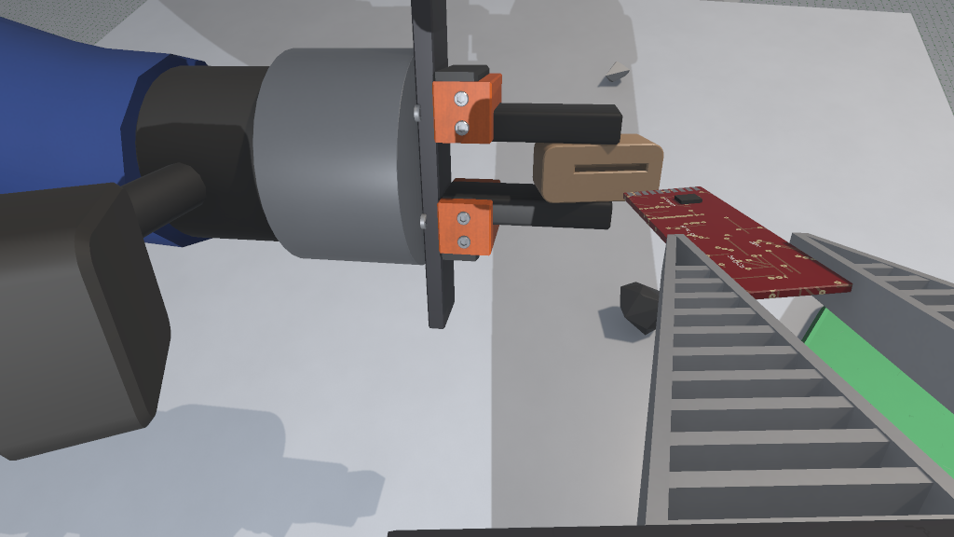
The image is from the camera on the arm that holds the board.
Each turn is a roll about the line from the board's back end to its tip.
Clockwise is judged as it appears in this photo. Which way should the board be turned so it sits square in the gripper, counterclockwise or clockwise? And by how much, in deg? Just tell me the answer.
5° clockwise
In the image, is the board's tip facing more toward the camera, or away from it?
Away
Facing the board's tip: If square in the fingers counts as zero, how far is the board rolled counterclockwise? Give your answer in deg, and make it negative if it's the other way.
-5
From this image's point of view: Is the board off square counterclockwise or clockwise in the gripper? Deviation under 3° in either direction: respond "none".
Counterclockwise
